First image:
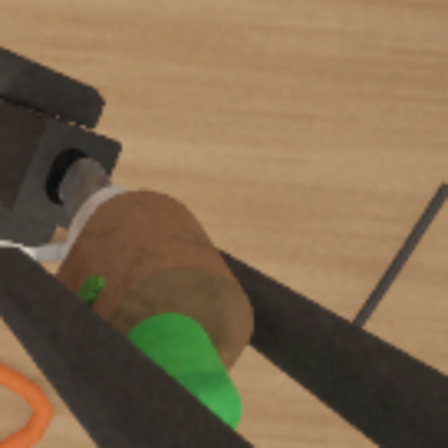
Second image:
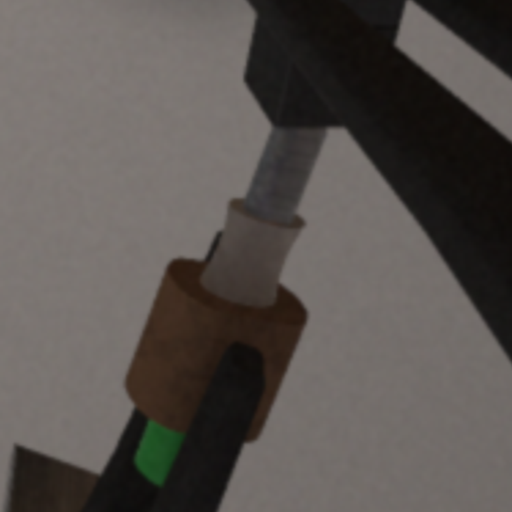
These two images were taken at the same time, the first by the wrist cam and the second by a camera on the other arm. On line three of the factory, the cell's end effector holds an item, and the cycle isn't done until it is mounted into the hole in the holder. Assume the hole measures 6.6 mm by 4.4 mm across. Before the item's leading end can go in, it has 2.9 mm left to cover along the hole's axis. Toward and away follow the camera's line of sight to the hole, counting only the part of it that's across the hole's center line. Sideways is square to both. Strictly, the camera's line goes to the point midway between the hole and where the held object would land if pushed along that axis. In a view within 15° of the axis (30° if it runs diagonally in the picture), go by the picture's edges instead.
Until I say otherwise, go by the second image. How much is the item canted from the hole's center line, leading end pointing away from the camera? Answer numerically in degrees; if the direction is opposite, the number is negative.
16
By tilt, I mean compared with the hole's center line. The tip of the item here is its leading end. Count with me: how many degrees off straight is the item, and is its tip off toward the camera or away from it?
16 degrees, away from the camera.
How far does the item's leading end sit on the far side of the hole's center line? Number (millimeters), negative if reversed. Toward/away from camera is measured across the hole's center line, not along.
0.1
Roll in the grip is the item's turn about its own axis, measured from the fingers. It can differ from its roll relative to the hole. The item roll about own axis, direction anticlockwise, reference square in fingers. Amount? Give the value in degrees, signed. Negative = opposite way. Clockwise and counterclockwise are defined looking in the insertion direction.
-20
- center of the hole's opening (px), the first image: [68, 177]
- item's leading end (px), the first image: [80, 181]
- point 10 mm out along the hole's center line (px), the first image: [110, 196]
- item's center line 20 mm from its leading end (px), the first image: [117, 258]
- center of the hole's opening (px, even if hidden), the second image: [306, 101]
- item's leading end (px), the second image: [302, 121]
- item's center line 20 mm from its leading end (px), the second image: [244, 271]
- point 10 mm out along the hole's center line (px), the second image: [290, 170]
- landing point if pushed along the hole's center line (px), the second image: [307, 101]
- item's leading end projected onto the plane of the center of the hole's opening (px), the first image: [68, 175]
